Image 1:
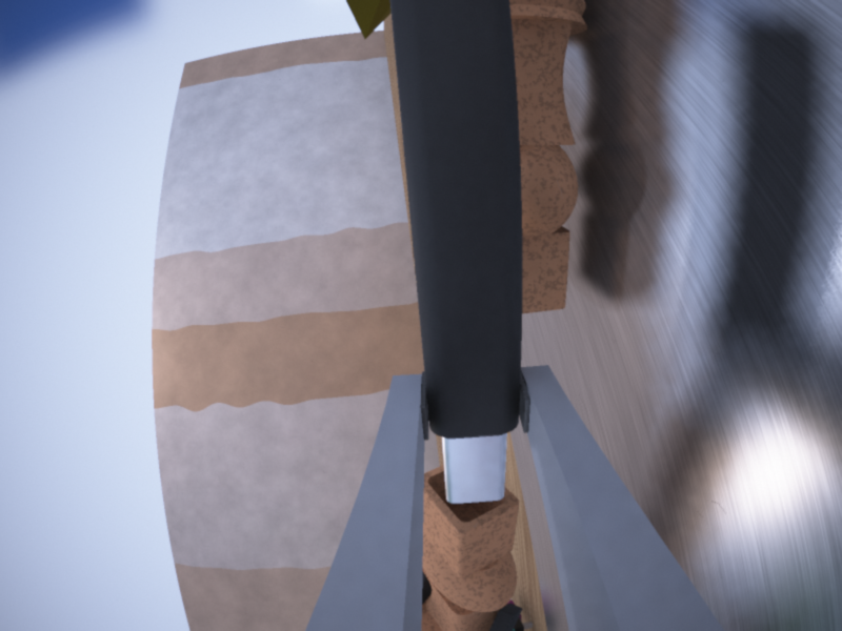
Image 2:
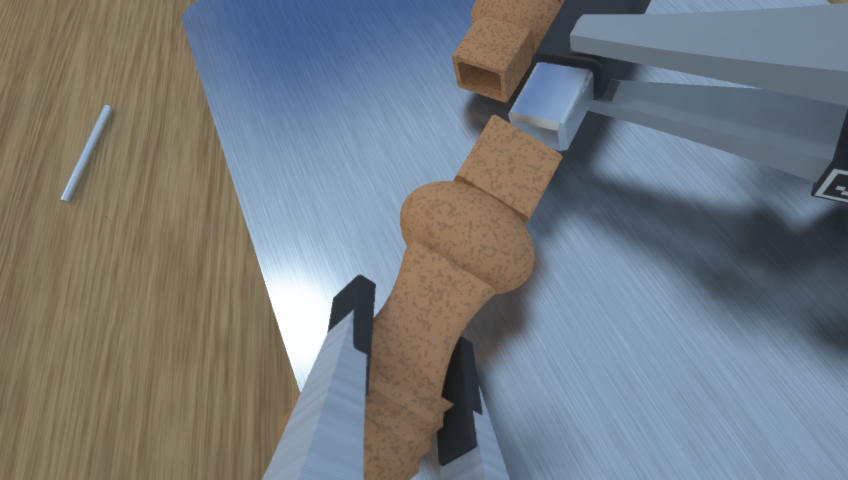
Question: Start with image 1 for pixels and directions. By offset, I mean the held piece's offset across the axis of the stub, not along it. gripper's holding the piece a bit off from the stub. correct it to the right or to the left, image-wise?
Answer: to the right
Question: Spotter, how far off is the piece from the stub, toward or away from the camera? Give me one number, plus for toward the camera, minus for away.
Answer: -2.7 mm
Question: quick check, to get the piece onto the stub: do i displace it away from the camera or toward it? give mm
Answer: toward the camera, 2.7 mm
